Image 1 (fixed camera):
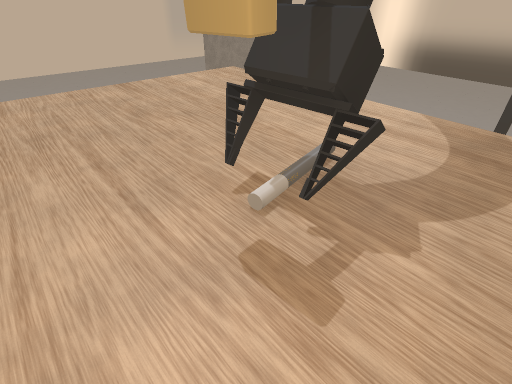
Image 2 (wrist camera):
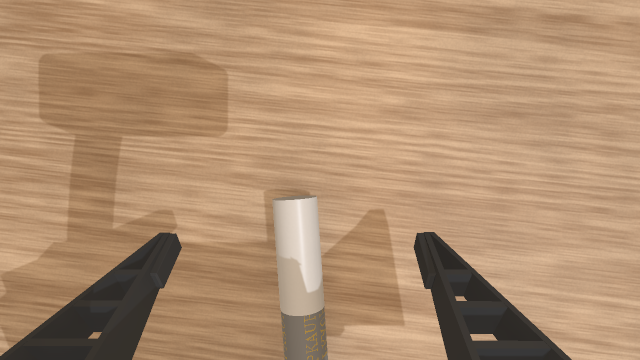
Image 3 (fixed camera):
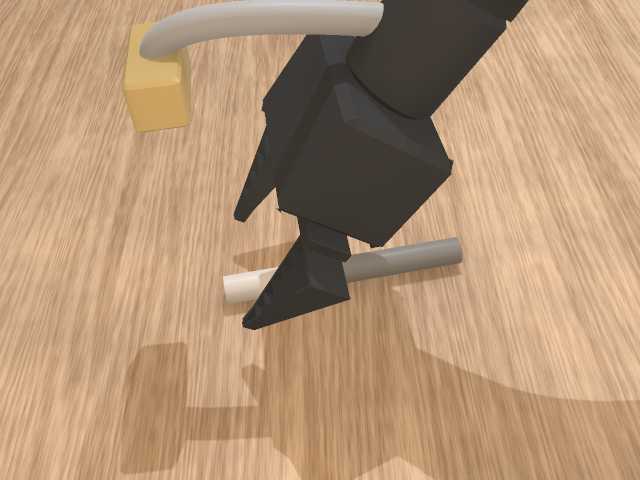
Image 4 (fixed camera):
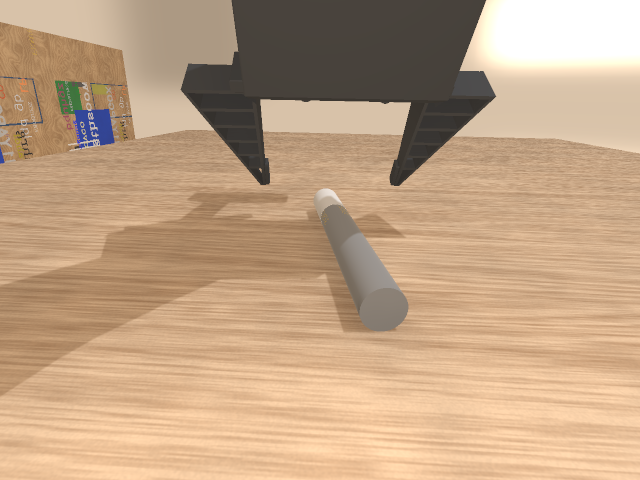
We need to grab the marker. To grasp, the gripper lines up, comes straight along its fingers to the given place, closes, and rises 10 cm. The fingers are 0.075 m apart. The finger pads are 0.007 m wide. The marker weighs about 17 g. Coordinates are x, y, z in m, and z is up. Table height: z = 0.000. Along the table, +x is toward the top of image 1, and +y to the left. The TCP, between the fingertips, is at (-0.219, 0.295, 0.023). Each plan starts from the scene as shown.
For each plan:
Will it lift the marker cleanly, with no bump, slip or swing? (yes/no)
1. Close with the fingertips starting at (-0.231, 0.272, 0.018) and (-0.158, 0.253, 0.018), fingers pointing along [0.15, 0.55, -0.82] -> no
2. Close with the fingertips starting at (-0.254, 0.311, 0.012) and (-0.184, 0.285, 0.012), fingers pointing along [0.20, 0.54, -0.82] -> no
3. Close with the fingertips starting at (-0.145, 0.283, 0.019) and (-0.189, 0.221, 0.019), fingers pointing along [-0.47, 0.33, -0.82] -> no
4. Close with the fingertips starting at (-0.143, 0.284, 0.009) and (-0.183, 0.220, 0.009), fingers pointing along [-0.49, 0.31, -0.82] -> yes
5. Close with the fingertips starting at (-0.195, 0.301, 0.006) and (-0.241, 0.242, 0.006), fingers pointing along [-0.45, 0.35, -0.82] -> yes
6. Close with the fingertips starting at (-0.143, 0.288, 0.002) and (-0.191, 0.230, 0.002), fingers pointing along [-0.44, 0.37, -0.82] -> no
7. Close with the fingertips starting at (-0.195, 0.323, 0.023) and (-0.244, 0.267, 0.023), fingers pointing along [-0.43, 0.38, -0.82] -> no
